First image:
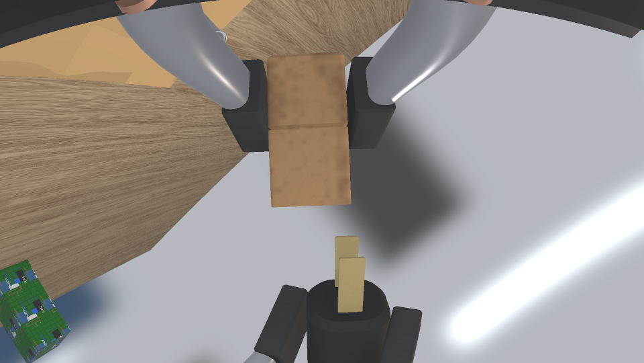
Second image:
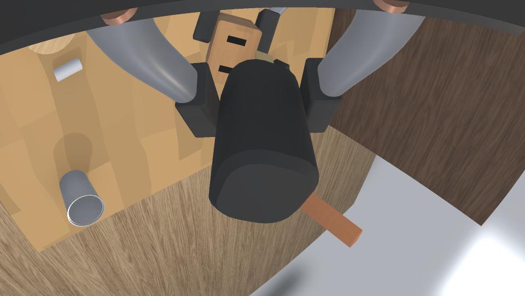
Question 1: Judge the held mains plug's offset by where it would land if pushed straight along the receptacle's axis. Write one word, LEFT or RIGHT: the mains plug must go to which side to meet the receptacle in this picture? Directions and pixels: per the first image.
LEFT
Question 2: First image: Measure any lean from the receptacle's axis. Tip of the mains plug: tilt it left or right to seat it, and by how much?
Left by 2.6°
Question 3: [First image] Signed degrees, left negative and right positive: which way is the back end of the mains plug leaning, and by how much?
-2.6°
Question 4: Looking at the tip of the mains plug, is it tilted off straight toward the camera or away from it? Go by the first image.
Toward
